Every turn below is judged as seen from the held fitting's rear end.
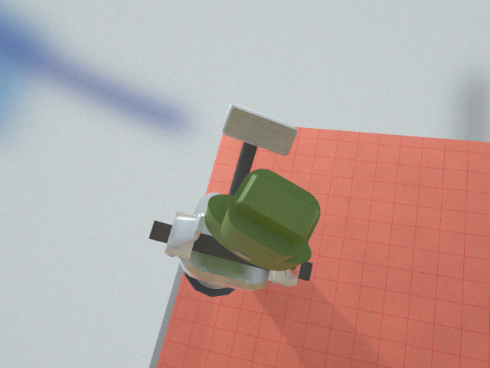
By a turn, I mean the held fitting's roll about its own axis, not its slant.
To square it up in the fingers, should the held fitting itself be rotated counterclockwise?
no
